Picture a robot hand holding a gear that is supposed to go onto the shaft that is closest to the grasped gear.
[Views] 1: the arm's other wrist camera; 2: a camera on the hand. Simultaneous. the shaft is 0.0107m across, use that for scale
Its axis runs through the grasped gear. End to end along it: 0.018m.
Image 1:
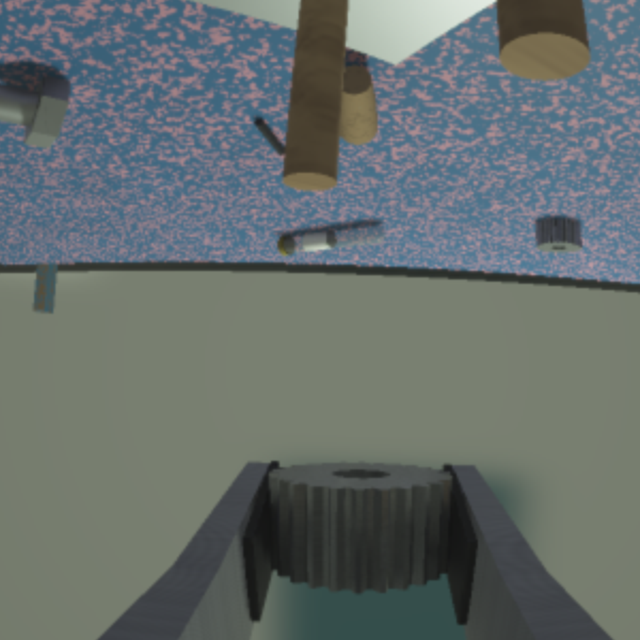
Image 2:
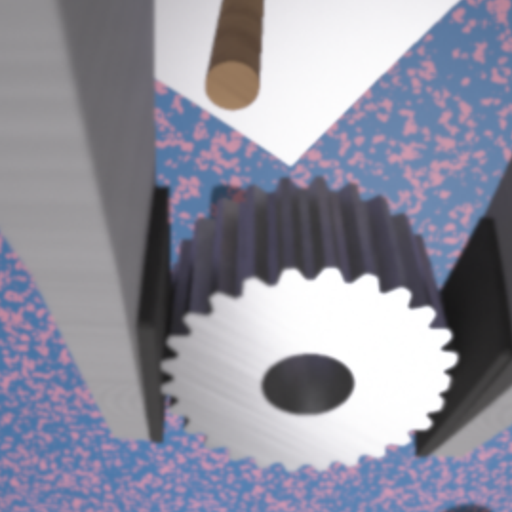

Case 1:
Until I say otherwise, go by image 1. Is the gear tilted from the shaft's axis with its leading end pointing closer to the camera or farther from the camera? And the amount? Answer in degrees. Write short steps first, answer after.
If it were straight, the gear would be seen about 100° from end-on
It's seen about 99° from end-on
Its rear end leans 100 - 99 = 1° closer to the camera, so its leading end points farther from the camera
=> Farther, 1 deg
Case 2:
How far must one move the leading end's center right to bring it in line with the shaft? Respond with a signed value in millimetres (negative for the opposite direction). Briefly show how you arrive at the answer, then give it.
Leading end at [360, 473], shaft at [309, 182]
Gap along the axis ≈ 55.8 mm
Pushed straight on, it lands at [372, 185]
Its miss has a component of 63.4 px right
Scale that way ≈ 5.12 px/mm
Offset = 63.4 / 5.12 = 12.4 mm
=> -12.4
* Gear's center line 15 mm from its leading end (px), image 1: [359, 549]
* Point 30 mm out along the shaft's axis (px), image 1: [300, 334]
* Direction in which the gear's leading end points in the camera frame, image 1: [0.02, -1.00, 0.04]
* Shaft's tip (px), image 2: [232, 86]
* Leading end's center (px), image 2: [302, 286]
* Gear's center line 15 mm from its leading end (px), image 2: [307, 368]
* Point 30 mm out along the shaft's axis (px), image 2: [222, 168]
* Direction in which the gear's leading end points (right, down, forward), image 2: [0.01, -0.77, 0.64]
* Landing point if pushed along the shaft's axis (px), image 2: [296, 97]
